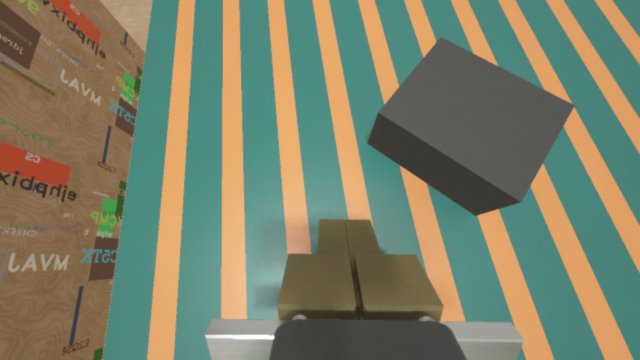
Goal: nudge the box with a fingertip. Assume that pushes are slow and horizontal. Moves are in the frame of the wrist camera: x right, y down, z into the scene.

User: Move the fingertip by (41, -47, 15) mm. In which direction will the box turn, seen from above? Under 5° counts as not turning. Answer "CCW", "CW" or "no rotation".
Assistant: CW

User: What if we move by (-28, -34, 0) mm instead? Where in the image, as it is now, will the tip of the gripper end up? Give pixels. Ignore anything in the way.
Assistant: (293, 162)
